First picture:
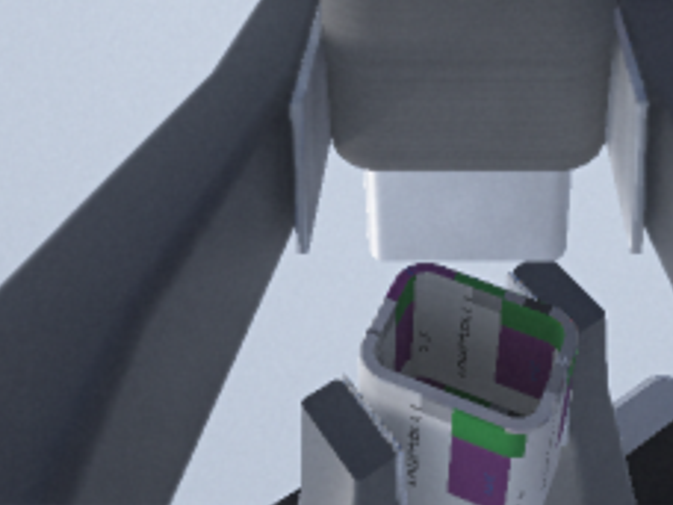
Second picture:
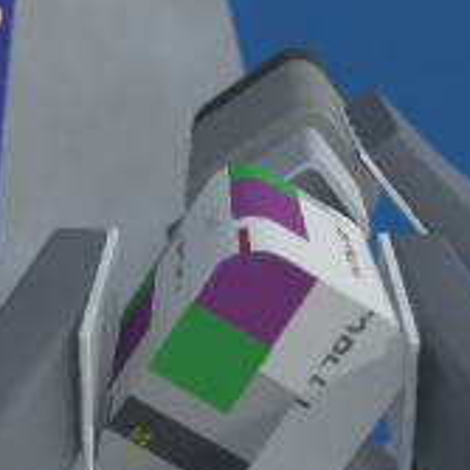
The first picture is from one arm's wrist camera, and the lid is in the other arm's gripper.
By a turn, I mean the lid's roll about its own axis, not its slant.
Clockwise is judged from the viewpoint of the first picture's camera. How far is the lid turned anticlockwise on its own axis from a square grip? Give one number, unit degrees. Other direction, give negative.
32
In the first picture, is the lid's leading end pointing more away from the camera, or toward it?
Toward
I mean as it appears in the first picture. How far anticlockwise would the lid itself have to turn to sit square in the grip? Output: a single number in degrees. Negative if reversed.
-32
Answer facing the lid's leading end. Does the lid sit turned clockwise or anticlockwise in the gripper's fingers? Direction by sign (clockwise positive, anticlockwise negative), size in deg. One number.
-32
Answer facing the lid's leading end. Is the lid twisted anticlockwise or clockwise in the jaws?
Anticlockwise
